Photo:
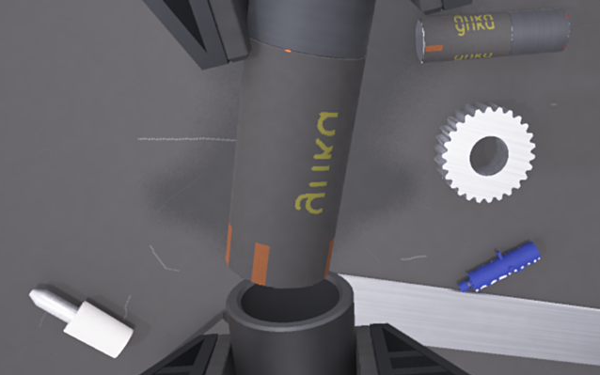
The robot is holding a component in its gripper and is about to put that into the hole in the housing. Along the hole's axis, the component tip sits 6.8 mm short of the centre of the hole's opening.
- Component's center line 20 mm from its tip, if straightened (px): (263, 122)
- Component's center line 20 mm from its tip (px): (296, 124)
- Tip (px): (277, 264)
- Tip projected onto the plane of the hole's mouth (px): (282, 306)
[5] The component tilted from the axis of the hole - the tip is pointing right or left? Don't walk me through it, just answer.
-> Left
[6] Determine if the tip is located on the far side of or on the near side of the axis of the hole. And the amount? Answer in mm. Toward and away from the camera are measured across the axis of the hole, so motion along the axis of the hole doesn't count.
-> 3 mm to the near side
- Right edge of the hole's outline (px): (339, 289)
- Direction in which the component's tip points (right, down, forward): [-0.19, 0.87, 0.46]
